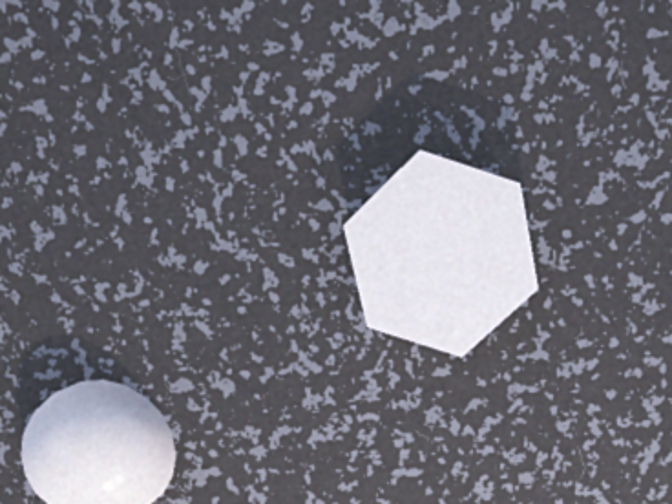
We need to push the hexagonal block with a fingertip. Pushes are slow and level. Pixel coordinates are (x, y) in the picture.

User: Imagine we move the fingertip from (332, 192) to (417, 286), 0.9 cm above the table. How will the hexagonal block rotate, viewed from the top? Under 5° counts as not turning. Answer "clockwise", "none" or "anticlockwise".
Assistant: anticlockwise
